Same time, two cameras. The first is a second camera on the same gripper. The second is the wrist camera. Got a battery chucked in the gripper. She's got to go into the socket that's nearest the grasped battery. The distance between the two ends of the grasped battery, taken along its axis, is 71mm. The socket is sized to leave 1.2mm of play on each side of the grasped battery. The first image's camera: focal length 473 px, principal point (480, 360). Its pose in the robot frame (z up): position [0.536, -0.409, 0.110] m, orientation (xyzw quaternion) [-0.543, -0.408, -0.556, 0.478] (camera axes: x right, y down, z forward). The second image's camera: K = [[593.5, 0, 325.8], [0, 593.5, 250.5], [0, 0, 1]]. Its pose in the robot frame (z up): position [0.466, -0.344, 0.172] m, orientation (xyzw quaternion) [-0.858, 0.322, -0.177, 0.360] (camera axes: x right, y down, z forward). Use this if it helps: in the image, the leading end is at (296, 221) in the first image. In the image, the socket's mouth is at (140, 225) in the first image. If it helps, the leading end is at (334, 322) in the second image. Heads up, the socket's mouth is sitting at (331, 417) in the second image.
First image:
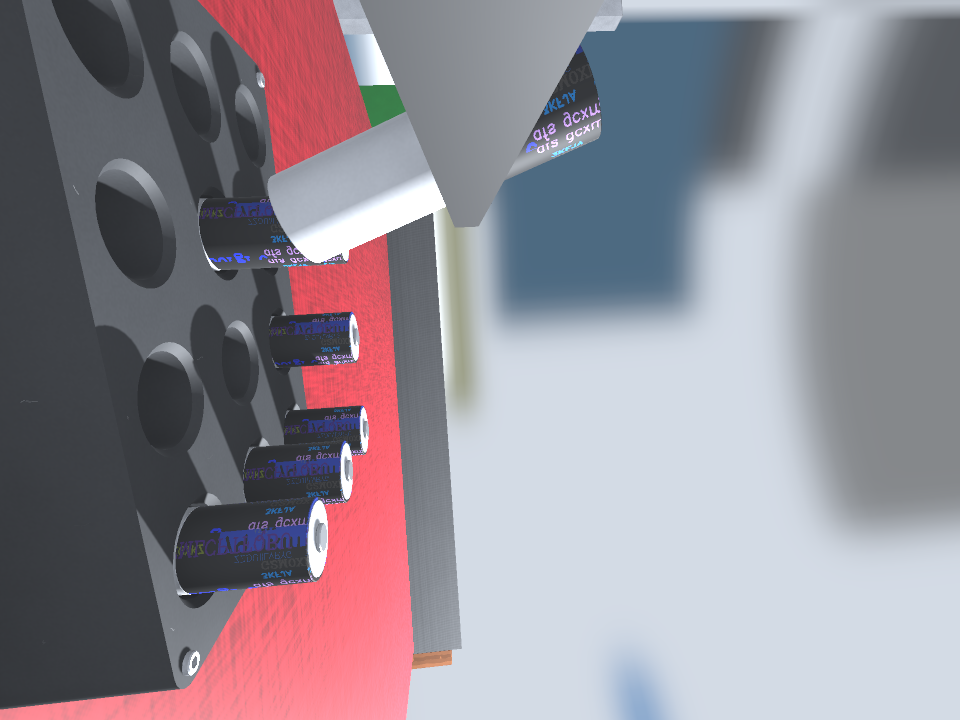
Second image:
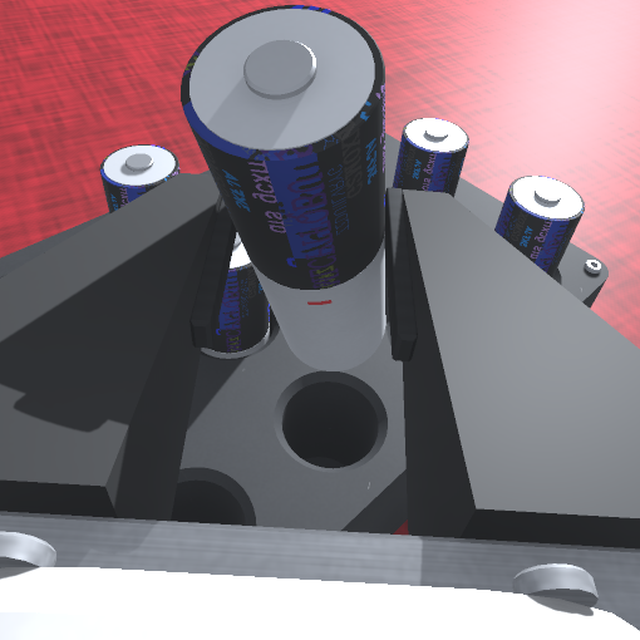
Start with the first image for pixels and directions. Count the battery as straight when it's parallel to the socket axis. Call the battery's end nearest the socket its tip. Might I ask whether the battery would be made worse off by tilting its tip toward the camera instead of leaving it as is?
No
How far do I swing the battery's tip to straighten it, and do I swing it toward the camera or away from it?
6°, toward the camera
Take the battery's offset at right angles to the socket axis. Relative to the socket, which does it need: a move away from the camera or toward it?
toward
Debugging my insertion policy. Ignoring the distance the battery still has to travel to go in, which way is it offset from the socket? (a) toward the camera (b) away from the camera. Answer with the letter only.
b
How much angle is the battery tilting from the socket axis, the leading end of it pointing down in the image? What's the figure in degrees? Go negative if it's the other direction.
20
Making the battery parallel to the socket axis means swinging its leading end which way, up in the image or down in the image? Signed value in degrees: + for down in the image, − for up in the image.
-20
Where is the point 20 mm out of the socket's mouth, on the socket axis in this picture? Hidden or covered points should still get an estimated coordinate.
(234, 222)
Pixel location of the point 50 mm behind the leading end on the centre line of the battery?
(496, 128)
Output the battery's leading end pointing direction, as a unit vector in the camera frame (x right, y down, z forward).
[-0.92, 0.36, 0.13]
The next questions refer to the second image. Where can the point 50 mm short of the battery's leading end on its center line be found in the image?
(304, 185)
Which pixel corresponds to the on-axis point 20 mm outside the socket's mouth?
(338, 368)
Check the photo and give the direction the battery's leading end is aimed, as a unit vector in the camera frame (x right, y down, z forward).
[0.09, 0.46, 0.88]
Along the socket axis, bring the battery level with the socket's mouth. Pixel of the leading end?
(323, 409)
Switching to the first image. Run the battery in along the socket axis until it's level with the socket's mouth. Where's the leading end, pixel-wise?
(148, 227)
